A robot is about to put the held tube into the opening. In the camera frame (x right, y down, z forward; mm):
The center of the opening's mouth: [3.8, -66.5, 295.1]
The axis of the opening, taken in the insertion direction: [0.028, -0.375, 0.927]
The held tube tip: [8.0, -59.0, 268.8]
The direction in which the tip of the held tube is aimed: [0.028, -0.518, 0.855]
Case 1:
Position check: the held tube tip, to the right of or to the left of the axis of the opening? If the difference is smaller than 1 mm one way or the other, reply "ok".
Right
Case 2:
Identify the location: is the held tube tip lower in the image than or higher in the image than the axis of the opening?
Higher
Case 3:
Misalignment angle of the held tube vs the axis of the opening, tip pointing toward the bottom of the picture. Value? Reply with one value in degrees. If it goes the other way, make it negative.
-9
